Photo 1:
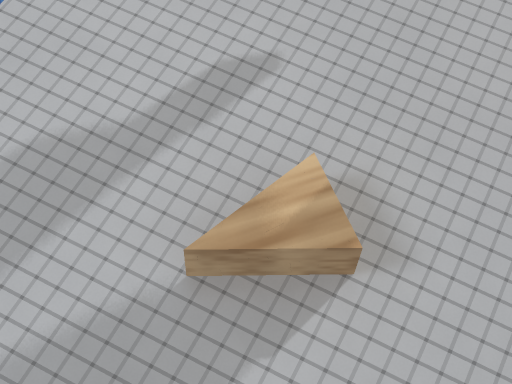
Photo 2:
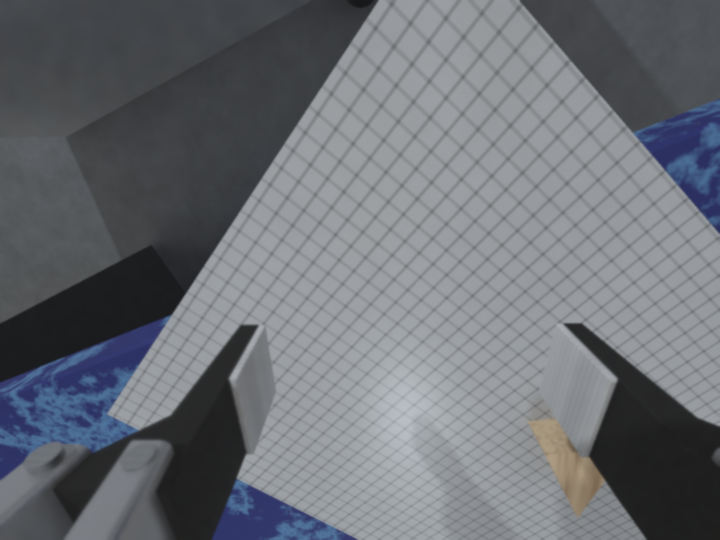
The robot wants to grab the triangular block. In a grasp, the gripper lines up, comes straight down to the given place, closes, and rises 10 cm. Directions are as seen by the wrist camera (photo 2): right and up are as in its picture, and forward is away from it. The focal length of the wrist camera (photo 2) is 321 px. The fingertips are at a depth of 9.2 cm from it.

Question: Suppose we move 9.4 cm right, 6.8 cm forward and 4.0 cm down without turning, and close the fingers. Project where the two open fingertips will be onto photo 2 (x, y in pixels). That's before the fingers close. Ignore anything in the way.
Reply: (495, 400) and (656, 401)

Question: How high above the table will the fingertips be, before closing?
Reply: 0.9 cm

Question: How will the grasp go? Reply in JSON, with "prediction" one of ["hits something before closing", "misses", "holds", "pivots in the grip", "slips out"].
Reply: {"prediction": "misses"}

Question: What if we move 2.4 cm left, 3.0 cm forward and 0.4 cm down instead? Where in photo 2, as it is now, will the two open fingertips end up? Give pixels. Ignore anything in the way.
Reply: (230, 347) and (435, 346)

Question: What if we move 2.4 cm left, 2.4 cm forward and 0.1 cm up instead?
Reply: (223, 337) and (439, 337)
